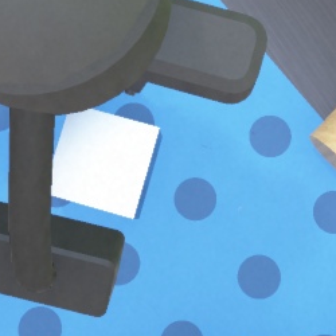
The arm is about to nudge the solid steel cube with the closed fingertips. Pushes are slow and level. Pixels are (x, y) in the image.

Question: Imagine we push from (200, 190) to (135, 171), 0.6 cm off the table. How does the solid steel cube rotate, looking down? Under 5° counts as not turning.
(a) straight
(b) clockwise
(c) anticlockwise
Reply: a
